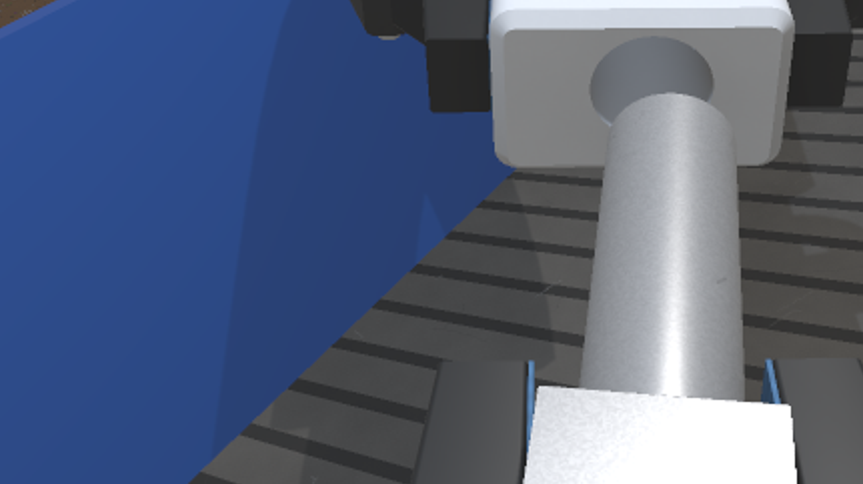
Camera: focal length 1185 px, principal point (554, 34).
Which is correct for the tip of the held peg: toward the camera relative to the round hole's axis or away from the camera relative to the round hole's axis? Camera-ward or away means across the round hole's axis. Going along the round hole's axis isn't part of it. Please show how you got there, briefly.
Tip at (671, 146), round hole at (651, 88)
Gap along the axis ≈ 12.3 mm
Pushed straight in, it lands at (664, 97)
Its miss has a component of 10.7 px away from the camera
Scale that way ≈ 5.25 px/mm
Offset = 10.7 / 5.25 = 2.0 mm
So: away
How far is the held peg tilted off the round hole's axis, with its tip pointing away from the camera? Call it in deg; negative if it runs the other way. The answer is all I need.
1
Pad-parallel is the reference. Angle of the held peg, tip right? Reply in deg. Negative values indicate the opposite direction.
6
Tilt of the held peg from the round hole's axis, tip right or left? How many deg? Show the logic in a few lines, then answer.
Tip at (671, 146)
50 mm back along its center line: (660, 417)
If it were straight, that would be at (710, 420)
The difference has a component of 48.7 px left
At about 9.0 px/mm, that's 48.7 / 9.0 = 5.4 mm
Its rear end leans asin(5.4 / 50) = 6° that way, so its tip points right
So: 6° right
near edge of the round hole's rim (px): (644, 37)
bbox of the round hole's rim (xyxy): [590, 36, 713, 137]
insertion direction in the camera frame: [0.00, -0.53, 0.85]
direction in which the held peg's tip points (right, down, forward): [0.11, -0.53, 0.84]
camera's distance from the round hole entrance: 18.5 cm
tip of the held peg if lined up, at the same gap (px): (657, 136)
